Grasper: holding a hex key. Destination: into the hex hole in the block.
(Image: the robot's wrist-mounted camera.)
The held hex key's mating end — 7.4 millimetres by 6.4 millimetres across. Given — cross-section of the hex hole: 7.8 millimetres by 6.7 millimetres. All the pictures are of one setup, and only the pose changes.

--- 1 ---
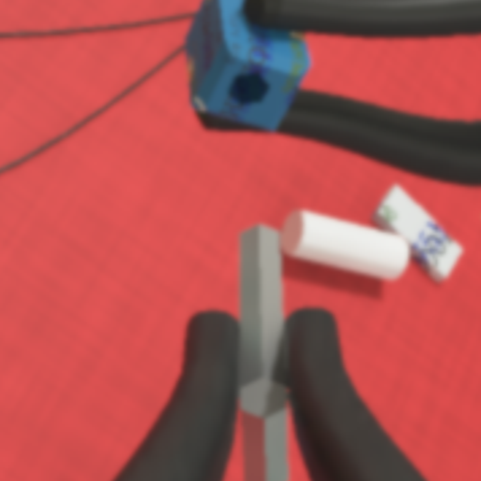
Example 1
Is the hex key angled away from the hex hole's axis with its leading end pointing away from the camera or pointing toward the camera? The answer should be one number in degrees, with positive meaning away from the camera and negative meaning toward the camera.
2
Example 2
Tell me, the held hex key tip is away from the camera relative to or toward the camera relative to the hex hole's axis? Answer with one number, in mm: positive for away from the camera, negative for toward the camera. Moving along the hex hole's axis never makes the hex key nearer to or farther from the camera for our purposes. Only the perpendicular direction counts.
3.1
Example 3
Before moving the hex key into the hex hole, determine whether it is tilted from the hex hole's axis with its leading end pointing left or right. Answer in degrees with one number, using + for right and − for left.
4
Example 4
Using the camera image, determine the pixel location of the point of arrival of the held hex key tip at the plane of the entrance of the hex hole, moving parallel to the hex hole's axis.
(241,103)

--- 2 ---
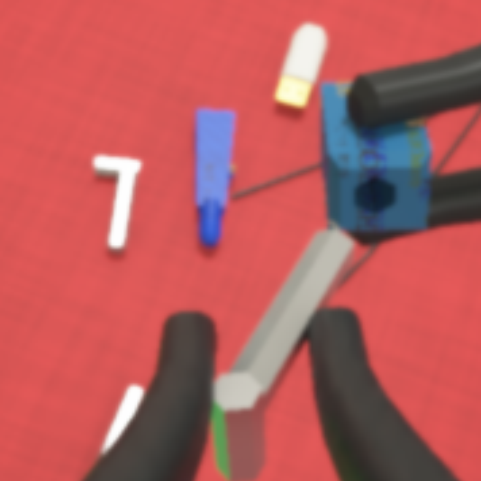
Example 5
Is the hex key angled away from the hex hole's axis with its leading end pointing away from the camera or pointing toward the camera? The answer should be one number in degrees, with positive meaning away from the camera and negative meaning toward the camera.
-1
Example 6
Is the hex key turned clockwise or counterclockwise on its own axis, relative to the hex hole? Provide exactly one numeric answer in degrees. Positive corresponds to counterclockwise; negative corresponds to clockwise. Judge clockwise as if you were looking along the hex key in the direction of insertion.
0
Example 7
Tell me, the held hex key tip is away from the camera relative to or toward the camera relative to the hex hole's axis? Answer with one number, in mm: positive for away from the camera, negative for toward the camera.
0.8
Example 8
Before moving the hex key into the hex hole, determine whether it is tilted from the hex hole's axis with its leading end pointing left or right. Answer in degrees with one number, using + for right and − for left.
27
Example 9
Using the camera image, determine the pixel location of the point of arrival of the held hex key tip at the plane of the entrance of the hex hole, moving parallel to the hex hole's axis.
(332,205)

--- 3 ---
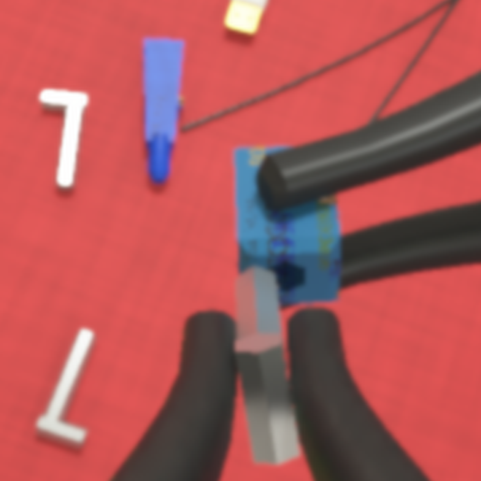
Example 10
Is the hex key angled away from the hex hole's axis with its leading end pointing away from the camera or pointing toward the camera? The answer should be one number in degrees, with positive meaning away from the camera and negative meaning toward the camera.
31
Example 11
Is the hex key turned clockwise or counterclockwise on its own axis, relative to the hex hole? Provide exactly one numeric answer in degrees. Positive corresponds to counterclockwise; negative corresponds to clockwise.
7
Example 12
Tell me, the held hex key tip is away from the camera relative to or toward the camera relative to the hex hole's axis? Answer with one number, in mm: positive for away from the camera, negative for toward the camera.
-0.2
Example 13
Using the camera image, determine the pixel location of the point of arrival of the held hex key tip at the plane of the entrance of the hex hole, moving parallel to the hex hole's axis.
(256,277)

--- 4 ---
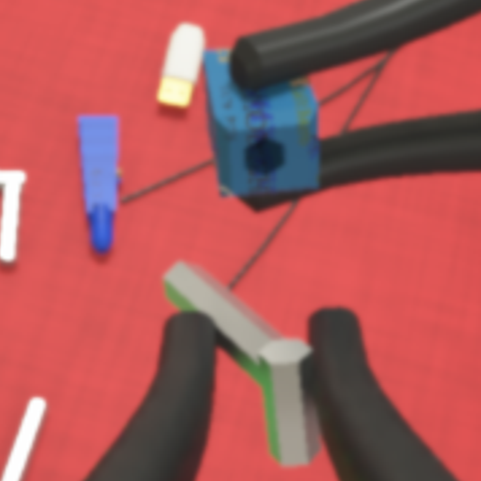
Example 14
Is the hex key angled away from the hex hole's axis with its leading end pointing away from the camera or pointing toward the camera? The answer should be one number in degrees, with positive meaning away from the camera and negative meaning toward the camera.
12
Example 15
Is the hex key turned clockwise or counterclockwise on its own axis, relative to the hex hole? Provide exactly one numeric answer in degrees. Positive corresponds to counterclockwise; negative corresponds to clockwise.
0
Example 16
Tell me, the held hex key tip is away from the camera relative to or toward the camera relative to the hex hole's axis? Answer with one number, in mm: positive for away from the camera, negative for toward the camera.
12.2
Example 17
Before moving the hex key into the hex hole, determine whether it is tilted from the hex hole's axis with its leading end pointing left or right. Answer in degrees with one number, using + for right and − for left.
-21
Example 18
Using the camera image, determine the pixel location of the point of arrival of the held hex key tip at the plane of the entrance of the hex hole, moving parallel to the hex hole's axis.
(175,234)

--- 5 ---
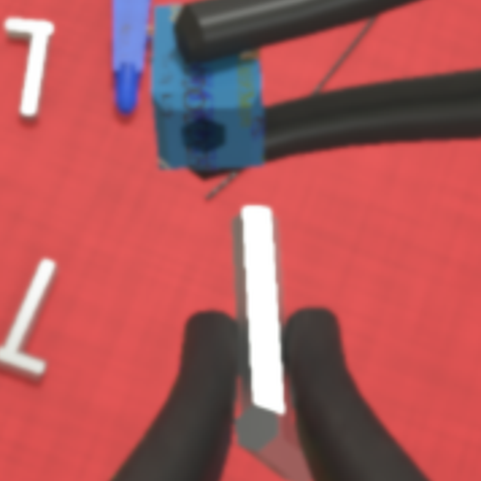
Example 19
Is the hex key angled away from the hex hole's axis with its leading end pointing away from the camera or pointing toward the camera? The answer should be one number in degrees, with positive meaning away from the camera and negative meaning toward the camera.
-12
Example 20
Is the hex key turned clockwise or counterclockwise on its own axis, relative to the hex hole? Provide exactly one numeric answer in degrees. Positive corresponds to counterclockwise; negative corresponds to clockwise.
24
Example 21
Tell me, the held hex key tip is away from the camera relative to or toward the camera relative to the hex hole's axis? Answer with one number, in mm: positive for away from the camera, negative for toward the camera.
10.5
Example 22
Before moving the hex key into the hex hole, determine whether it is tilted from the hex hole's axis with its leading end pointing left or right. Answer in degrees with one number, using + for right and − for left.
-1
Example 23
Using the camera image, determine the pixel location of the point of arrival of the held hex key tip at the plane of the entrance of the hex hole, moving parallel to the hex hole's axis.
(253,184)

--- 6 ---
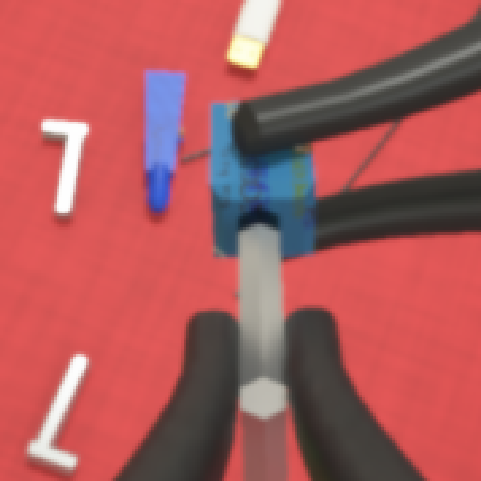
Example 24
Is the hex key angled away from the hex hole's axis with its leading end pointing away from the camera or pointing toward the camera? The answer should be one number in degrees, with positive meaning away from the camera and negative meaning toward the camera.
0
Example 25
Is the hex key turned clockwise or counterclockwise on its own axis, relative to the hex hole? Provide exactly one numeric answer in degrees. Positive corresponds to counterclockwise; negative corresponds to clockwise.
0
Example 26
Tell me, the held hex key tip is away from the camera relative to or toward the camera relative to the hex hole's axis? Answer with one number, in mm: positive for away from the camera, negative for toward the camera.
0.0
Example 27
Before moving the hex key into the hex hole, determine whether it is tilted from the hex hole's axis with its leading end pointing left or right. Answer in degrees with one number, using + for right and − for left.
0
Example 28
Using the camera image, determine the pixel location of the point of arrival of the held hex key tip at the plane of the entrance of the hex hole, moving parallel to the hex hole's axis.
(258,225)
